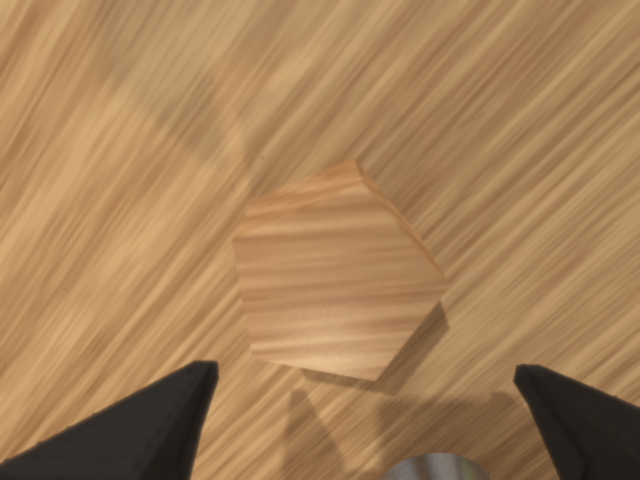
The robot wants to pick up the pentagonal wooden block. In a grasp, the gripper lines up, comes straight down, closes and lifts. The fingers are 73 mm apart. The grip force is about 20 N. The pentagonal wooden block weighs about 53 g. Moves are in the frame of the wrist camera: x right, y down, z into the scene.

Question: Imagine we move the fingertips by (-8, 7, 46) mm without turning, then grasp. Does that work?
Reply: No
